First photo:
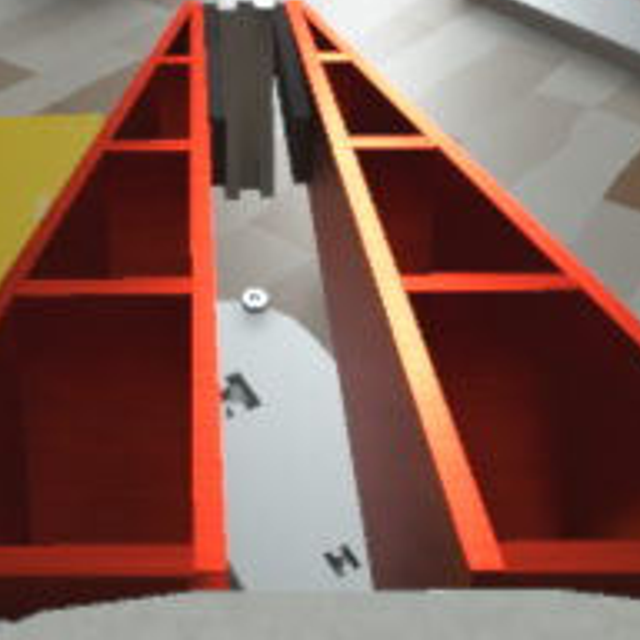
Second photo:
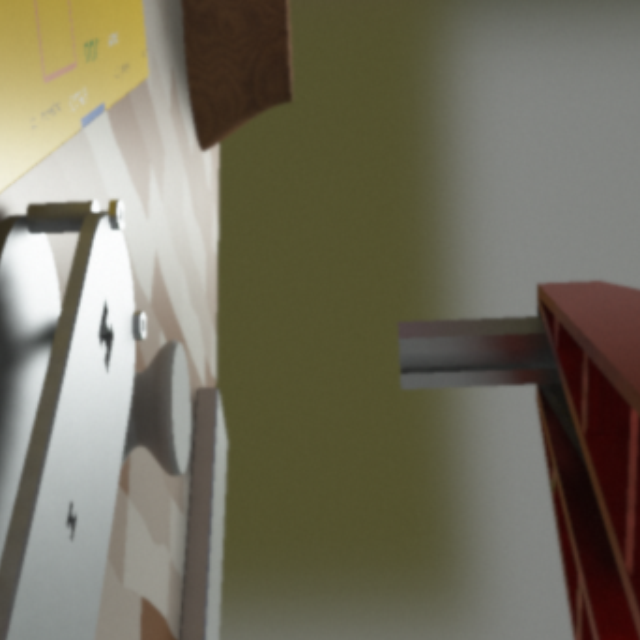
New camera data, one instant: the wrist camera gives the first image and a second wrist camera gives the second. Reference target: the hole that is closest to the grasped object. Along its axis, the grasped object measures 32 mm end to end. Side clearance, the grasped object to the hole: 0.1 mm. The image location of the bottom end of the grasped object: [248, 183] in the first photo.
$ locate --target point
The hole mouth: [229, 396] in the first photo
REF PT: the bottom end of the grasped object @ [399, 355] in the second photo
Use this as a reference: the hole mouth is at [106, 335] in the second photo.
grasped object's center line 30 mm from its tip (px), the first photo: [244, 6]
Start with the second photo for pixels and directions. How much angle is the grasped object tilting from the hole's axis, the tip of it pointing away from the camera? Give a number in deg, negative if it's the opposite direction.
4
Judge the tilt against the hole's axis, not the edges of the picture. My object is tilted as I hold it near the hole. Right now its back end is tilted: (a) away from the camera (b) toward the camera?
b
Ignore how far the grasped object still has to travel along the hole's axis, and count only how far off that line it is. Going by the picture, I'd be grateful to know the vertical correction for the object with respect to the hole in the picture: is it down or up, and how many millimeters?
Up, 4.6 mm
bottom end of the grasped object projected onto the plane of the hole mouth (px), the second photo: [101, 366]
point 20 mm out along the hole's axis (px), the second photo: [238, 330]
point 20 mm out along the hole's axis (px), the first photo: [228, 293]
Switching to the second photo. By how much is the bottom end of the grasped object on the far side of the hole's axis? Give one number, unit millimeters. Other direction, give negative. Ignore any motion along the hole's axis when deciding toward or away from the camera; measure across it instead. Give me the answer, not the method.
-4.0
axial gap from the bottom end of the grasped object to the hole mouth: 43.6 mm
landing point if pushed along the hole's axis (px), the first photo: [248, 420]
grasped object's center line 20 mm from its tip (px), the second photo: [540, 349]
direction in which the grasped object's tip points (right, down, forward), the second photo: [-0.99, 0.05, 0.11]
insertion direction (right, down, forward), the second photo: [-1.00, 0.04, 0.04]
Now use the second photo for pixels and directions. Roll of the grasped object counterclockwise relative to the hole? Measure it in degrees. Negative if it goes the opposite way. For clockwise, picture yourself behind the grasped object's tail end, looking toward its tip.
-26
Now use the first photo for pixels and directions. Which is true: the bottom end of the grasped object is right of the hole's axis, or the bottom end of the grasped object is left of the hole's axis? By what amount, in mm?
right, 3.2 mm
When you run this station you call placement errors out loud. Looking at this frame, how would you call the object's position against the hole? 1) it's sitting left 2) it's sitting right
2
